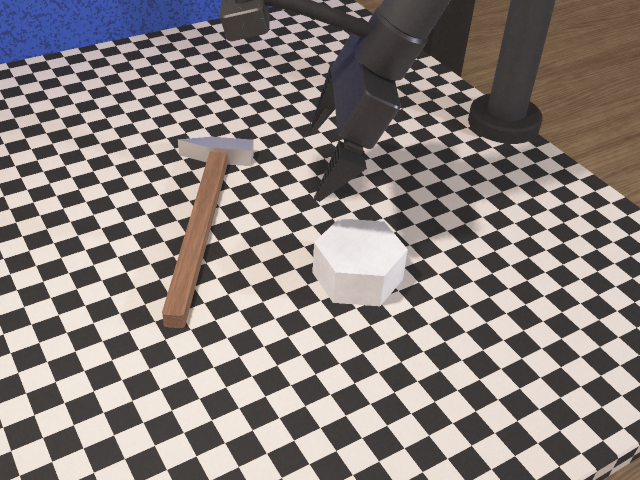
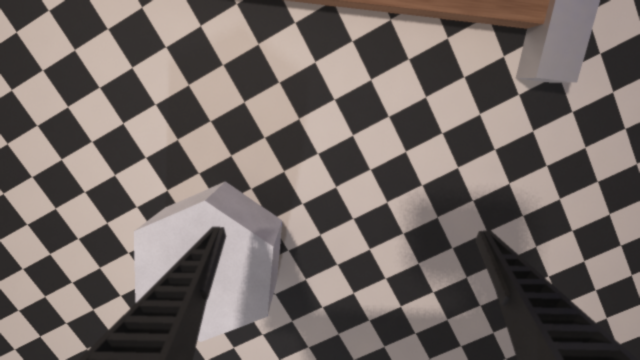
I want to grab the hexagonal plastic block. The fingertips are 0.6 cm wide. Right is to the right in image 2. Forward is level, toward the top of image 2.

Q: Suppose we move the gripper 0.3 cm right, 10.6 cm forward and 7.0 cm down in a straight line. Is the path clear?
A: No
